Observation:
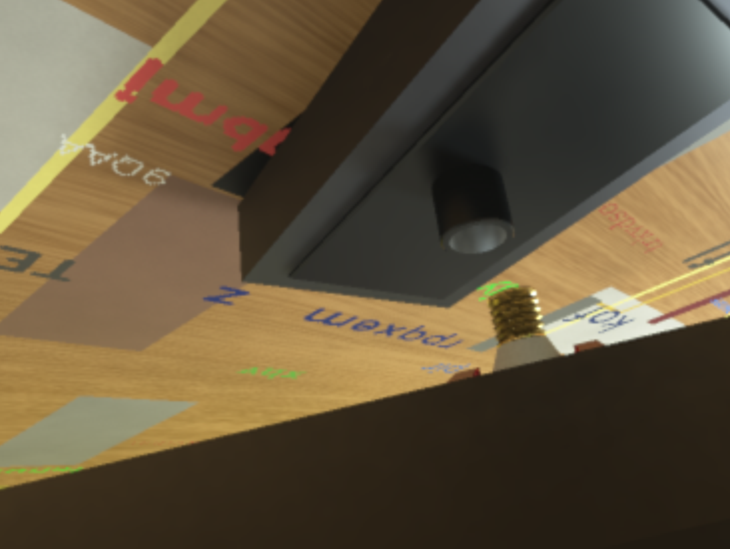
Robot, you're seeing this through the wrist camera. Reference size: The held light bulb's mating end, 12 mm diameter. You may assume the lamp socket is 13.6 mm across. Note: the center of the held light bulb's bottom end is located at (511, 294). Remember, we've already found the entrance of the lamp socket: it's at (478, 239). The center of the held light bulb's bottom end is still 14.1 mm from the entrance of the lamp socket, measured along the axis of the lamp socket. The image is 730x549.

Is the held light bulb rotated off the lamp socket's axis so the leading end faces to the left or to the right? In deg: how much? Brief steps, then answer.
Leading end at (511, 294)
10 mm back along its center line: (520, 335)
If it were straight, that would be at (519, 334)
The difference has a component of 0.8 px to the right
At about 4.38 px/mm, that's 0.8 / 4.38 = 0.2 mm
Its rear end leans asin(0.2 / 10) = 1° that way, so its leading end points to the left
=> 1° left
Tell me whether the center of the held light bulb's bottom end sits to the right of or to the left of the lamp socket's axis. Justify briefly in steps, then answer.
Leading end at (511, 294), lamp socket at (478, 239)
Gap along the axis ≈ 14.1 mm
Pushed straight in, it lands at (499, 241)
Its miss has a component of 20.3 px to the right
Scale that way ≈ 4.2 px/mm
Offset = 20.3 / 4.2 = 4.8 mm
=> right
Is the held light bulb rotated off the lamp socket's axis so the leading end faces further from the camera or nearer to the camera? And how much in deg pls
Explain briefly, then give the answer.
Leading end at (511, 294)
10 mm back along its center line: (520, 335)
If it were straight, that would be at (519, 334)
The difference has a component of 1.6 px further from the camera
At about 1.36 px/mm, that's 1.6 / 1.36 = 1.2 mm
Its rear end leans asin(1.2 / 10) = 7° that way, so its leading end points nearer to the camera
=> 7° nearer
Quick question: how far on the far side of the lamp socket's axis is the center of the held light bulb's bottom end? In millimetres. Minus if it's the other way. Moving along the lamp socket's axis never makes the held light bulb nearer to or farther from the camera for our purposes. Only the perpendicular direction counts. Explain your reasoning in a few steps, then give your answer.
Leading end at (511, 294), lamp socket at (478, 239)
Gap along the axis ≈ 14.1 mm
Pushed straight in, it lands at (499, 241)
Its miss has a component of 5.8 px further from the camera
Scale that way ≈ 1.98 px/mm
Offset = 5.8 / 1.98 = 2.9 mm
=> 2.9
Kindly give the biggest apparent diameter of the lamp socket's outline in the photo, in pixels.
57
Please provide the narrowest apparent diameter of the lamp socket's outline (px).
27
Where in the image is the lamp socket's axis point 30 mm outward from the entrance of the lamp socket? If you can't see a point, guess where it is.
(502, 359)
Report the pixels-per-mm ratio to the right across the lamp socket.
4.3
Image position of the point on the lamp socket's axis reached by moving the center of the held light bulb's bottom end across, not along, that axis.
(489, 293)
